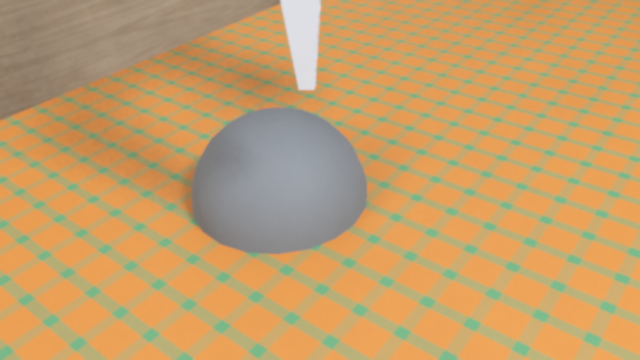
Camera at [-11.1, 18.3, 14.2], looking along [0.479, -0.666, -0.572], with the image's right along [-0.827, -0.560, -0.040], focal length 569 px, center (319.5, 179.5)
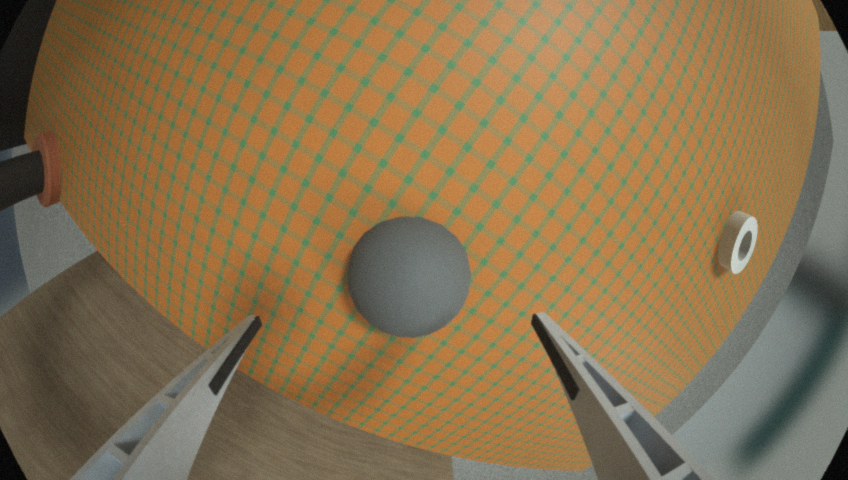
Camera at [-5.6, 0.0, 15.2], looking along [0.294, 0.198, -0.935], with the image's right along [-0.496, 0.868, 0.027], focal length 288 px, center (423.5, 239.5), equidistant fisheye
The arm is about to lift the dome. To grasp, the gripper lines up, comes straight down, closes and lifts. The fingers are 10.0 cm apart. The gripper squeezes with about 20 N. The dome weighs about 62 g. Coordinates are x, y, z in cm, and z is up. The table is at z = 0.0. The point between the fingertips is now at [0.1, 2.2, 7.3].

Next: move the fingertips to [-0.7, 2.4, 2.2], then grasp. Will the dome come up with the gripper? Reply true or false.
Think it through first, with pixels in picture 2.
Open fingertips: [311, 252] and [508, 248]
Their height above the table: 2.2 cm
Way in: clear.
The fingers overlap it by 0.6 cm from their tips.
They meet a corner or a slope.
That's too steep for friction to hold.
Answer: false
